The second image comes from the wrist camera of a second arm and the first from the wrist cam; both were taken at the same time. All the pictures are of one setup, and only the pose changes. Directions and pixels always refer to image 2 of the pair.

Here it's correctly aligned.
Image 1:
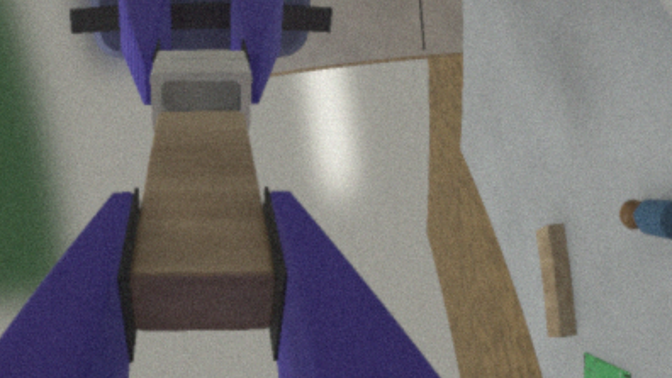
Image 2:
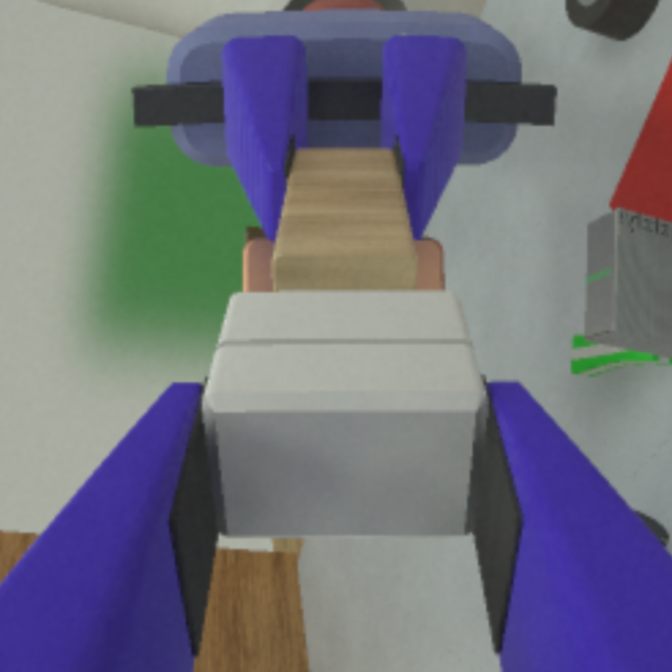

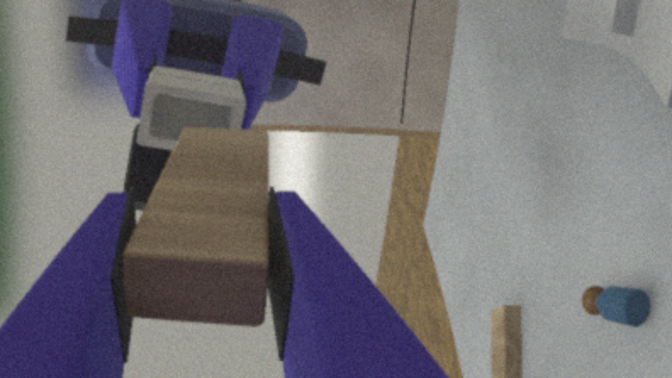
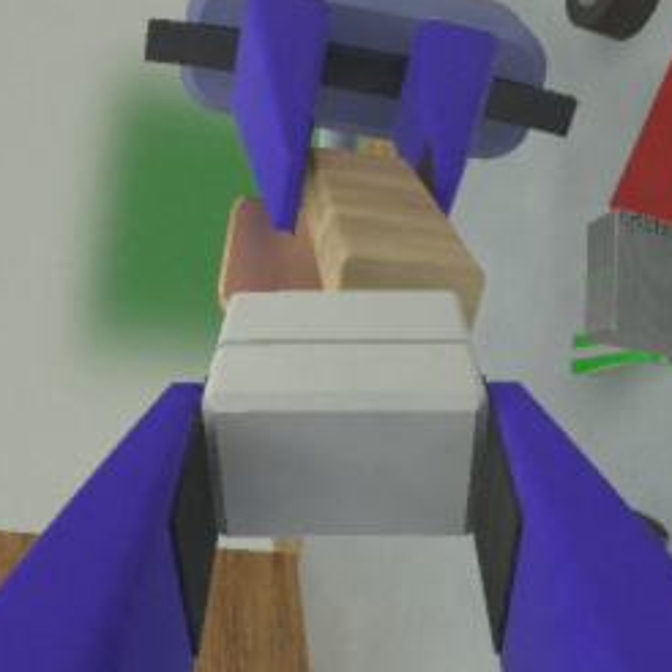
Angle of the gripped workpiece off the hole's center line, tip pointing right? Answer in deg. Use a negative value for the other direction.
6

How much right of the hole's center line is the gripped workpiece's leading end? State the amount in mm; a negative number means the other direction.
8.6

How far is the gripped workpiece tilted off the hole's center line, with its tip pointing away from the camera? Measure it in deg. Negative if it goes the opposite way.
1
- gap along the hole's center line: 16.3 mm
